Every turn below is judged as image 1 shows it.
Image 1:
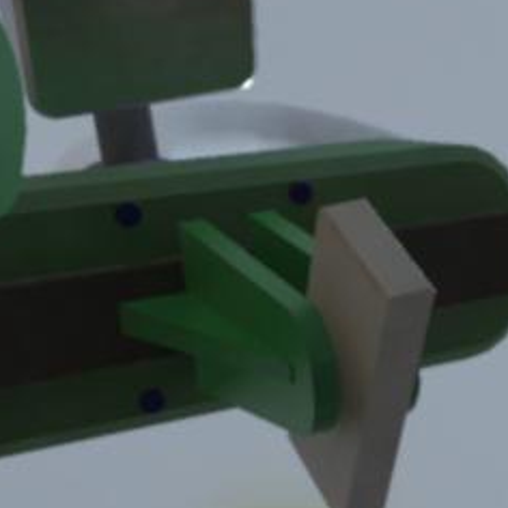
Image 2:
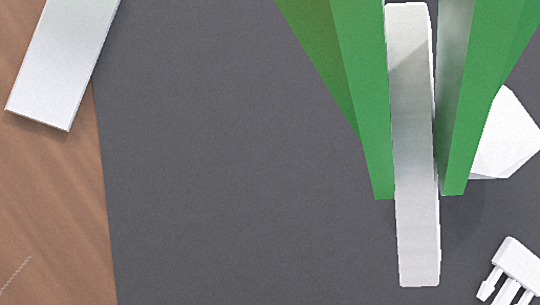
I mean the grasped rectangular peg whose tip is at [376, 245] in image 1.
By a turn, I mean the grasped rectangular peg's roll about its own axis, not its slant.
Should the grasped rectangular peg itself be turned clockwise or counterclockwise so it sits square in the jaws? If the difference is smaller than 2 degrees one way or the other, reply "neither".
clockwise
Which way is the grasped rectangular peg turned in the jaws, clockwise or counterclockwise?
counterclockwise
